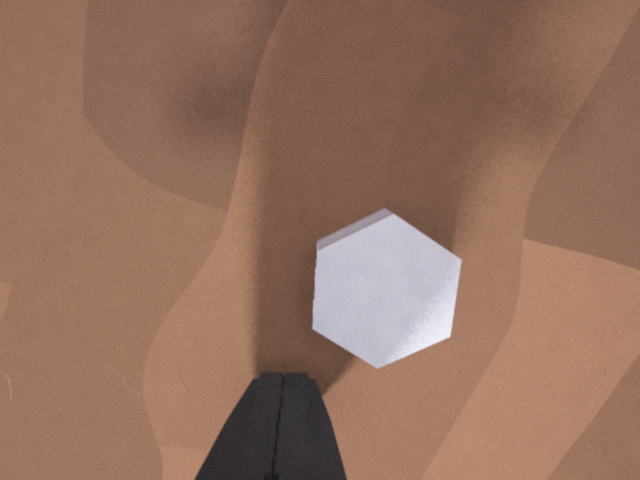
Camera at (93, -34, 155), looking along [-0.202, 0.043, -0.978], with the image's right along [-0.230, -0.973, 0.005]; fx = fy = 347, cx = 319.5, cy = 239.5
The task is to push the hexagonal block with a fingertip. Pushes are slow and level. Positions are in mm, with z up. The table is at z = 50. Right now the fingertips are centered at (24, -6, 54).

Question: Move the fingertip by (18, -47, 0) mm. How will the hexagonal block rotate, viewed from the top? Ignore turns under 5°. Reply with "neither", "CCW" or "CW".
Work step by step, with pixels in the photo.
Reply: The push goes from (285, 395) to (418, 315).
In the photo, it goes mostly right.
The center of mass is at (381, 286).
The push's line passes below the center of mass.
Pushing right, below the center of mass, turns it counterclockwise.
Answer: CCW
